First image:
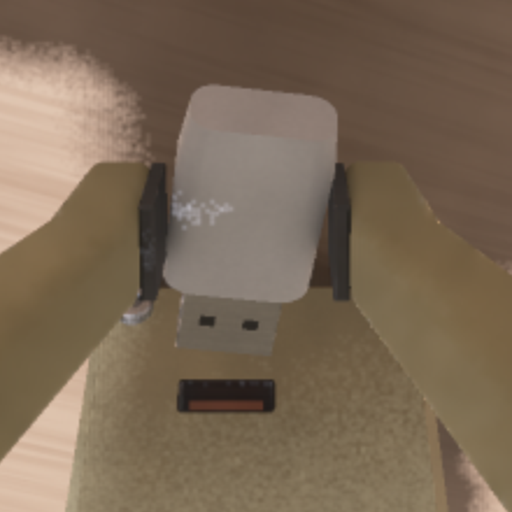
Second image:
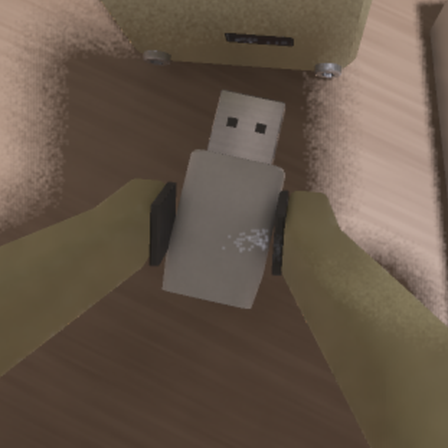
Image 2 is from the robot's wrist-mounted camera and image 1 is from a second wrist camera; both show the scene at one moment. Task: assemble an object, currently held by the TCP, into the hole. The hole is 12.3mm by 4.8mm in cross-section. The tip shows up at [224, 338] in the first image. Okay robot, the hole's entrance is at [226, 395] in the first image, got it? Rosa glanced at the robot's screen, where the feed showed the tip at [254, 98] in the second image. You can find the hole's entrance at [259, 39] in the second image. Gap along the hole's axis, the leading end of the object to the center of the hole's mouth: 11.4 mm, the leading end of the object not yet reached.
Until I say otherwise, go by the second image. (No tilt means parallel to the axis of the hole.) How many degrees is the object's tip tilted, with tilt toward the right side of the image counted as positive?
8°

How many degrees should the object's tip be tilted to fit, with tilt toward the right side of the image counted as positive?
-8°
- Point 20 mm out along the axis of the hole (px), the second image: [250, 143]
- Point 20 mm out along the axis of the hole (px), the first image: [222, 293]
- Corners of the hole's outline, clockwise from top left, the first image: [180, 380], [272, 380], [272, 411], [178, 411]
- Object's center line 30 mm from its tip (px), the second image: [216, 257]

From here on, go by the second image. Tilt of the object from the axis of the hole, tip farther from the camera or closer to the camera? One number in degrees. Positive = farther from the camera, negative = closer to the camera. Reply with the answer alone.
-1
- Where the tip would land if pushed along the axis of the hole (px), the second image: [259, 39]
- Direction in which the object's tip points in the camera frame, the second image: [0.21, -0.96, 0.16]
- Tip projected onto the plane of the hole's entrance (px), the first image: [226, 395]
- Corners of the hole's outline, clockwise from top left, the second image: [225, 33], [291, 37], [291, 45], [228, 41]
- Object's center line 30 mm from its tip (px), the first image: [255, 163]

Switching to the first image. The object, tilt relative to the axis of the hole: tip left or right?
Left
